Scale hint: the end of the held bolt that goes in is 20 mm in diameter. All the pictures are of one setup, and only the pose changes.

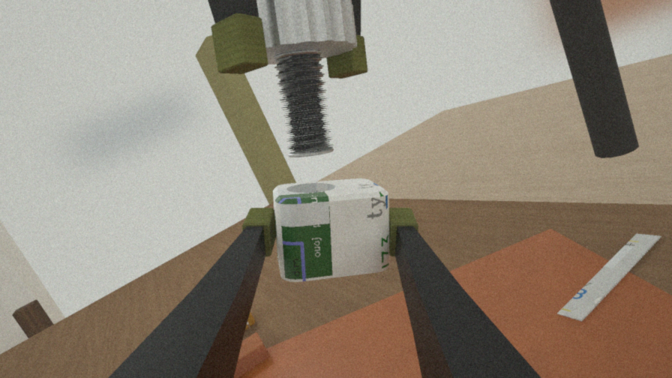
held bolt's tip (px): (311, 154)
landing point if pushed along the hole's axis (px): (313, 188)

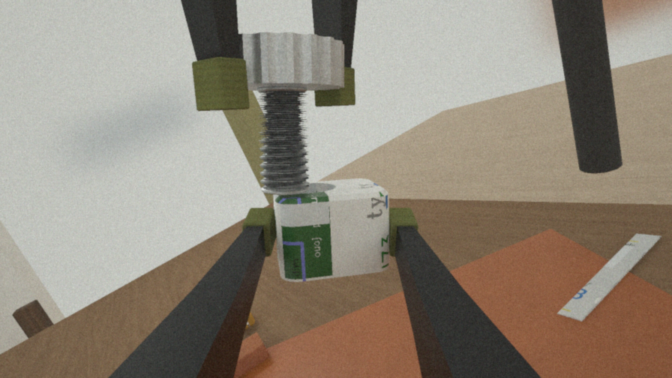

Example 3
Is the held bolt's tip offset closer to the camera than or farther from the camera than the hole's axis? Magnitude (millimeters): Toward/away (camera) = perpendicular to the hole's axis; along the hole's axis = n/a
9 mm closer
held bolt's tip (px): (285, 190)
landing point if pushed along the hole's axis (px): (285, 193)

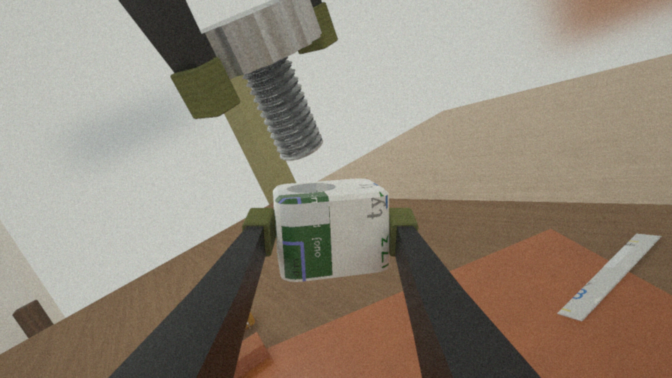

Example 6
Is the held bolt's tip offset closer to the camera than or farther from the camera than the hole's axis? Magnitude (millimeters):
0 mm
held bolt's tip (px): (302, 149)
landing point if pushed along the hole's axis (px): (304, 187)

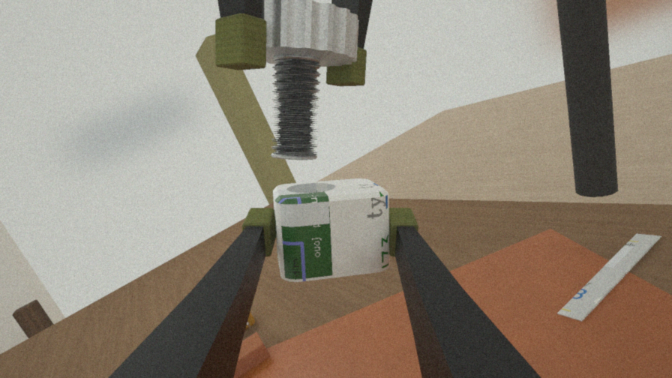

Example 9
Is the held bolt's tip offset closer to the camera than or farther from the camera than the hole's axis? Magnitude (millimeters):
1 mm closer
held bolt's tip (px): (294, 157)
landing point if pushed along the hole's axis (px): (296, 188)

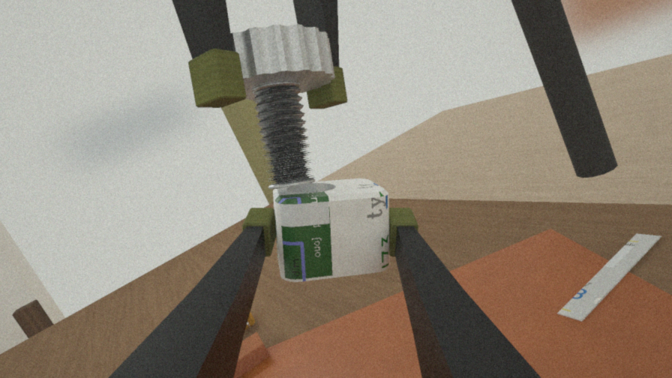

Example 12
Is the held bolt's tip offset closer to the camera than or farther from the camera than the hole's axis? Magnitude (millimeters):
8 mm closer
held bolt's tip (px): (292, 185)
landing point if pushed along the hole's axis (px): (292, 192)

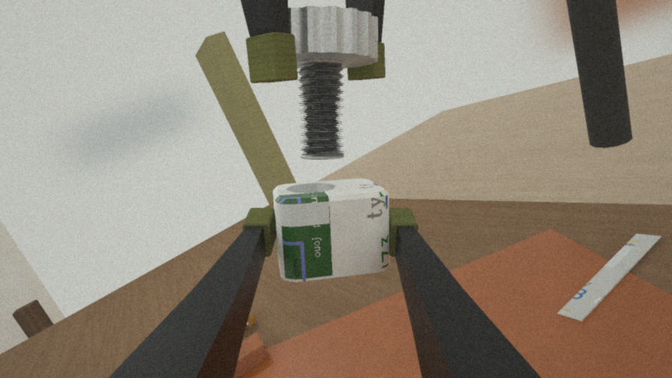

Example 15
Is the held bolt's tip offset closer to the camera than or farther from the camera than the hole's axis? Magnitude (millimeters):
5 mm farther
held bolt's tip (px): (322, 157)
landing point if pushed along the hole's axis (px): (323, 184)

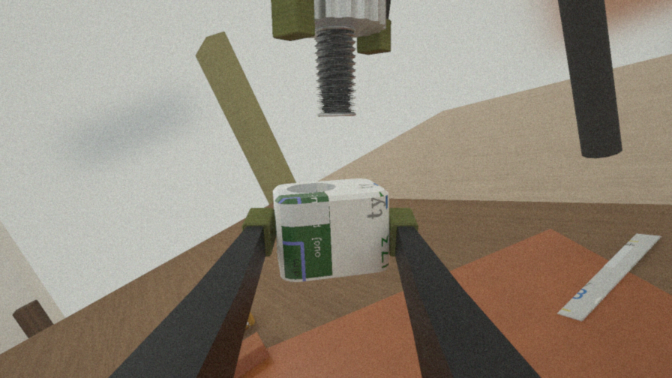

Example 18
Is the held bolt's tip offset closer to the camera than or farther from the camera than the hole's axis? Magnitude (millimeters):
29 mm farther
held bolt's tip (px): (336, 116)
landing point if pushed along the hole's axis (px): (339, 175)

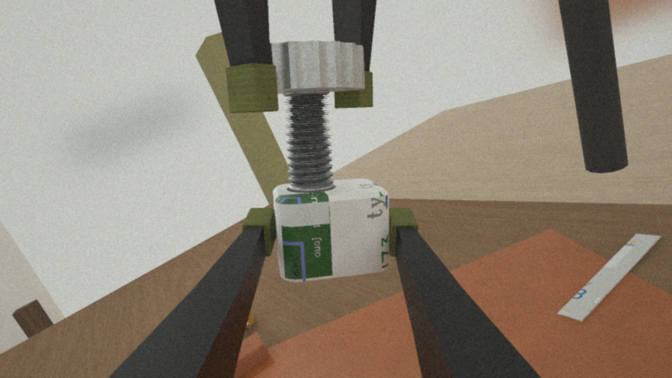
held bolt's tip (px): (311, 187)
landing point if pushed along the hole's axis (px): (311, 187)
